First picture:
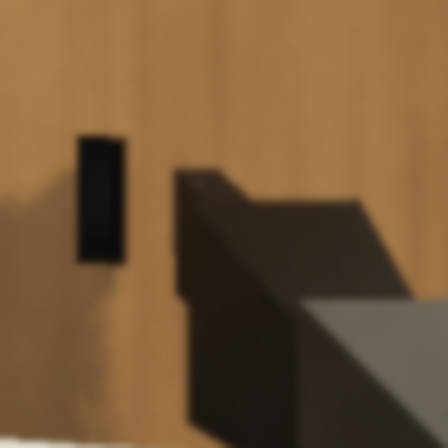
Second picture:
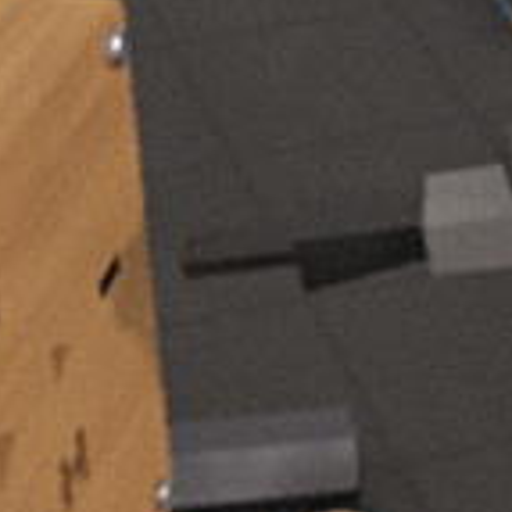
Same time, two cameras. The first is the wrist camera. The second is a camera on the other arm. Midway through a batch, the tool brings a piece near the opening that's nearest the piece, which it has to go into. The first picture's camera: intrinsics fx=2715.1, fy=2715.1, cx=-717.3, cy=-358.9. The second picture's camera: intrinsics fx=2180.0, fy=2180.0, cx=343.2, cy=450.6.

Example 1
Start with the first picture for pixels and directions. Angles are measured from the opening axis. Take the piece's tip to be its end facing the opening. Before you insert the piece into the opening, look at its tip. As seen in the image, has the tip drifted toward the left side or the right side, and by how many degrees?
The left side, 9 degrees
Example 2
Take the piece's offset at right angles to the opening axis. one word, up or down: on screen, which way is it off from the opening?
down
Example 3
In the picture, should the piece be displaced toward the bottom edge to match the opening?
No
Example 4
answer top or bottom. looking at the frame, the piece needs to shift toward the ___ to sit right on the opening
top
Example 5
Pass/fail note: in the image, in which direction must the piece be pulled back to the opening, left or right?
Left
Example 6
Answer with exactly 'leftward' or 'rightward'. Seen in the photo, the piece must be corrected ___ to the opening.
leftward
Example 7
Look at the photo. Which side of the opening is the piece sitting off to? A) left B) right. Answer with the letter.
B
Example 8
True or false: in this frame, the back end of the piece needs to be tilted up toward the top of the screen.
True
